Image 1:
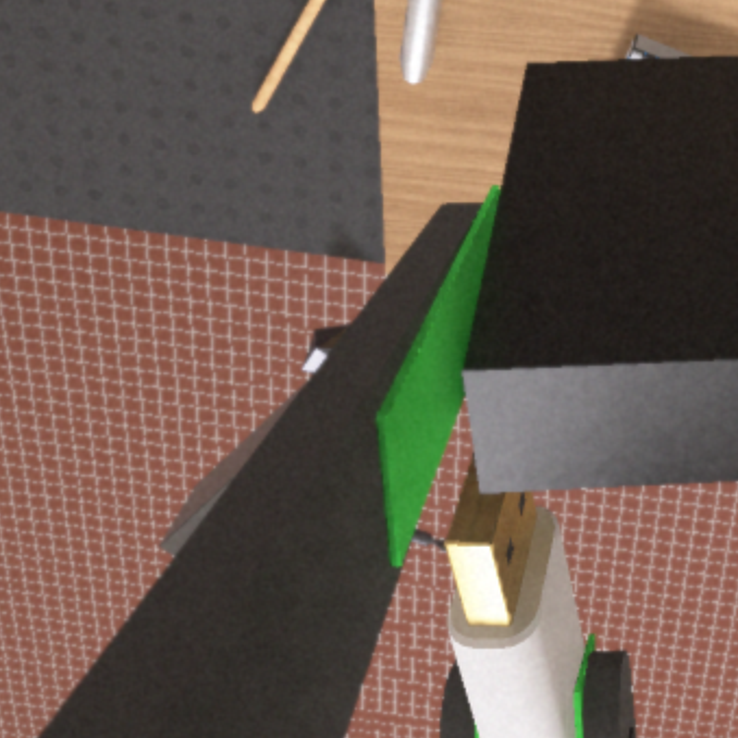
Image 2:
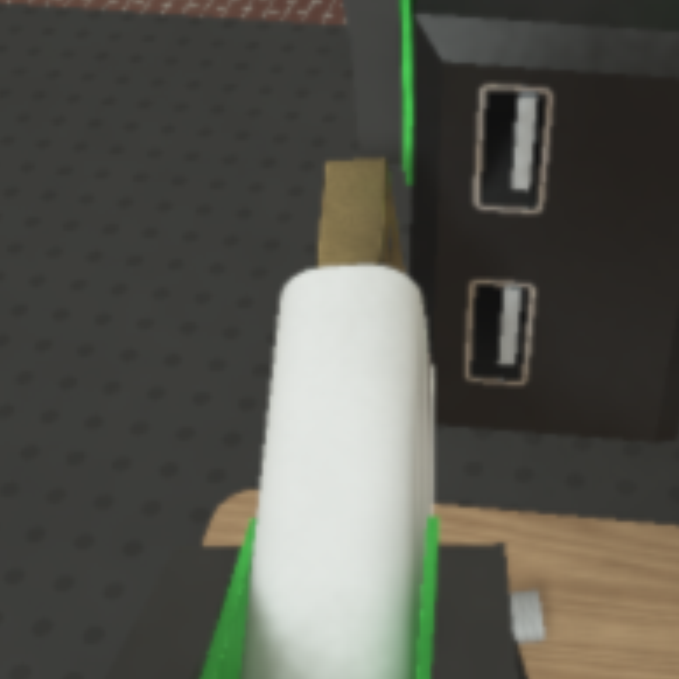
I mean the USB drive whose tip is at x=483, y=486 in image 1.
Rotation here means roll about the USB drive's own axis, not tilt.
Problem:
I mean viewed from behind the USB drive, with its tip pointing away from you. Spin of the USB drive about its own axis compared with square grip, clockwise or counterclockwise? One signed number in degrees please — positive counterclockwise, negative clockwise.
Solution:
4
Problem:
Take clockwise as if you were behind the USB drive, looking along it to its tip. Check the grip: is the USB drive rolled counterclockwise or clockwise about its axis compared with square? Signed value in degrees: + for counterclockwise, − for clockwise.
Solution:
4
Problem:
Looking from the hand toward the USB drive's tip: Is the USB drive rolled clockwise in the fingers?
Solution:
No
